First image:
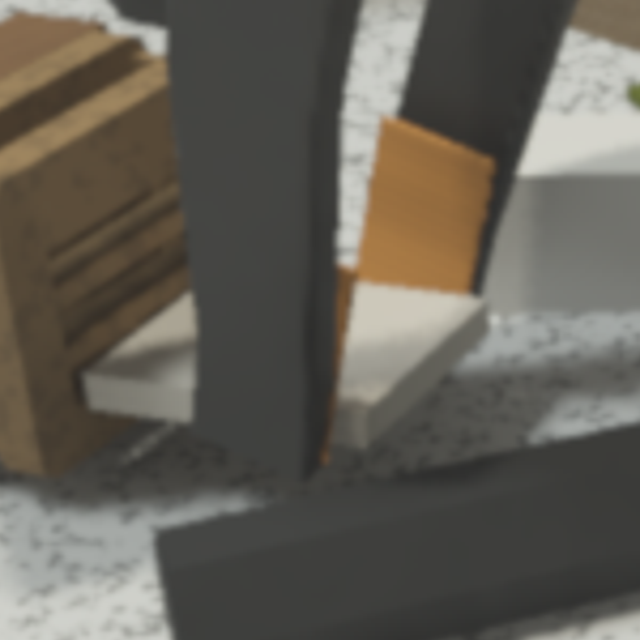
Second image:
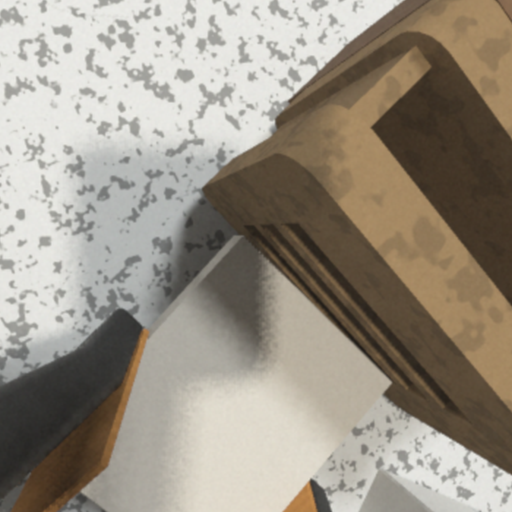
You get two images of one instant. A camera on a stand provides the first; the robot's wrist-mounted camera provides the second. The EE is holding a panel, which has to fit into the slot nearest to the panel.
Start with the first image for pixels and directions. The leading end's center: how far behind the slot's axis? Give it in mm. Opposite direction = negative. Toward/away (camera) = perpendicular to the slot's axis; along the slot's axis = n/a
-0.3
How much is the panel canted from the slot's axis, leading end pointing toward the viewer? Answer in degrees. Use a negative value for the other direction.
2.8
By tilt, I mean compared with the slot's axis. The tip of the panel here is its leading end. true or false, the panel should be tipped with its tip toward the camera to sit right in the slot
false
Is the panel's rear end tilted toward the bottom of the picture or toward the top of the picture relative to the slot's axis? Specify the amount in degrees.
1.7° up
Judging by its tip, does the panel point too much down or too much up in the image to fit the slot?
down
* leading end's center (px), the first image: (158, 335)
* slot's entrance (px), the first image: (153, 333)
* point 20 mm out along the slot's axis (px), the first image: (256, 350)
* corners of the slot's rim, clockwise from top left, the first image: (69, 369), (224, 262), (230, 299), (76, 408)
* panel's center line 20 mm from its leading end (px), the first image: (266, 349)
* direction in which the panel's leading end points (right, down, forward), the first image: [-0.94, -0.10, 0.32]
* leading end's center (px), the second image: (314, 309)
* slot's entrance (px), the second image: (320, 305)
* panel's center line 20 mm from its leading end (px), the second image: (241, 392)
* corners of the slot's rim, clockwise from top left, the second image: (243, 225), (253, 225), (396, 384), (377, 374)
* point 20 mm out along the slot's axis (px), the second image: (243, 384)
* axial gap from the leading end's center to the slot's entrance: 1.3 mm
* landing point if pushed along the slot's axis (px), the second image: (319, 304)
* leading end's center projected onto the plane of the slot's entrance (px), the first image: (151, 333)
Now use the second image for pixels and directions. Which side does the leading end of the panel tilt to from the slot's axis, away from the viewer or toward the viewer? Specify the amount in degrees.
1.3° toward
